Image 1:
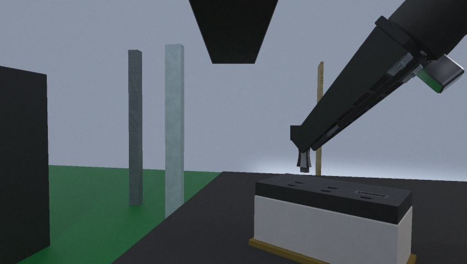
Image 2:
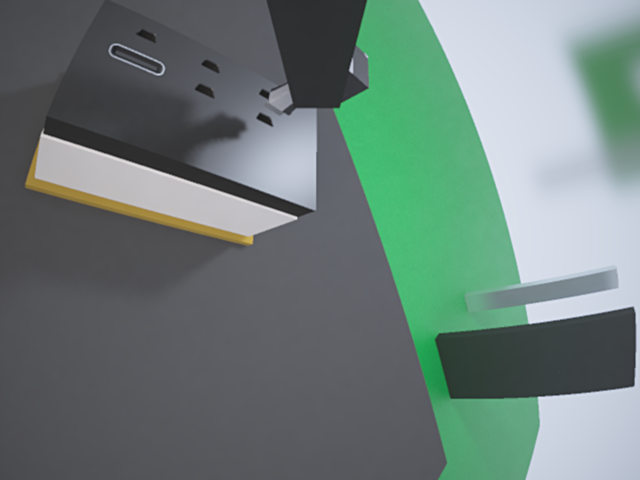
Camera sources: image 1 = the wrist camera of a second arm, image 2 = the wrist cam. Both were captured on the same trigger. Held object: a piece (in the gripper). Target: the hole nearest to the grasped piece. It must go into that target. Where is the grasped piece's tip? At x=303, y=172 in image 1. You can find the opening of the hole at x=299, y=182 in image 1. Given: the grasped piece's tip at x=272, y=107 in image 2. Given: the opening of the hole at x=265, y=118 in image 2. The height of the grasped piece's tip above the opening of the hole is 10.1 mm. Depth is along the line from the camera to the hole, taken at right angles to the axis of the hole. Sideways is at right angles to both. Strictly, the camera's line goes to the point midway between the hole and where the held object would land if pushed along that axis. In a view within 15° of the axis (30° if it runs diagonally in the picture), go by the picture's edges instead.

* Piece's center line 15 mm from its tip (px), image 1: x=304, y=155
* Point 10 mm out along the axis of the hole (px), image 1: x=299, y=171
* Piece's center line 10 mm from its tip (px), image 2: x=288, y=96
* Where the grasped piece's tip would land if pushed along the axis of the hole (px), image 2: x=257, y=117
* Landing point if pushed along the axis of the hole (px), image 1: x=303, y=183

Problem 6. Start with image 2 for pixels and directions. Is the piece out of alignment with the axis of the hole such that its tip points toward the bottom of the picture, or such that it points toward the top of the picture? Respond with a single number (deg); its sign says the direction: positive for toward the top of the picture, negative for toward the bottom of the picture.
0

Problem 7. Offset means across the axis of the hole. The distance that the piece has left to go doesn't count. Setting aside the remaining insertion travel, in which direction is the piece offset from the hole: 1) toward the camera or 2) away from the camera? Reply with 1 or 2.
1

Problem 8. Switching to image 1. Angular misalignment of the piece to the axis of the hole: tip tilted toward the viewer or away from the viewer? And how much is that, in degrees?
0 deg
